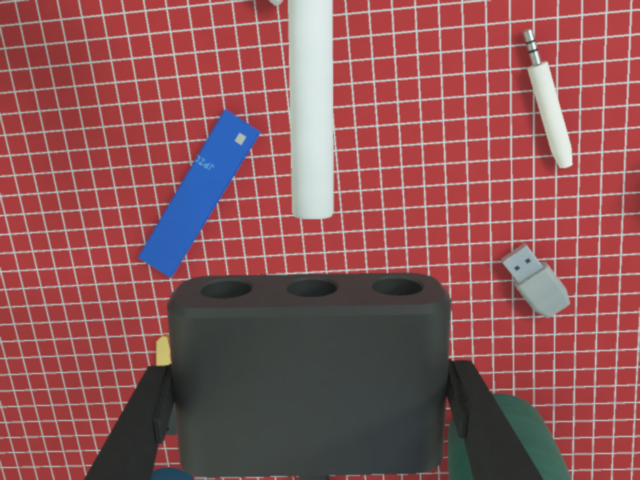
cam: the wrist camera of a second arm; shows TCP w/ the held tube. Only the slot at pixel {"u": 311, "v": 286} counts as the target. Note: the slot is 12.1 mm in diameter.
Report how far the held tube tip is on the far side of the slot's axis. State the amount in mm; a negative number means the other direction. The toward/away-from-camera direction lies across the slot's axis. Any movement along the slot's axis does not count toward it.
12.2
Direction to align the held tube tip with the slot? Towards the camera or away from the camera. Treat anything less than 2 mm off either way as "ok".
Towards
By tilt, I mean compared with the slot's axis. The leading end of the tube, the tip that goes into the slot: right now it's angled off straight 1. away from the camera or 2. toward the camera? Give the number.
2
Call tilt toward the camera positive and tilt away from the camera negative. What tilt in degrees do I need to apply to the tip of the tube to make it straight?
-5°
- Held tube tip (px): [312, 215]
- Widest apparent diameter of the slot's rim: 50 px
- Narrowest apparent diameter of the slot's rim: 19 px
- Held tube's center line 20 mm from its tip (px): [311, 135]
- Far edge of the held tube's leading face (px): [312, 212]
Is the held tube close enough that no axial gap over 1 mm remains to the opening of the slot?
No
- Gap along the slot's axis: 14.1 mm
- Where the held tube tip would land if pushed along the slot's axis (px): [313, 268]
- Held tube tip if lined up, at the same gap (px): [310, 230]
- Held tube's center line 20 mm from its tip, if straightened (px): [311, 135]
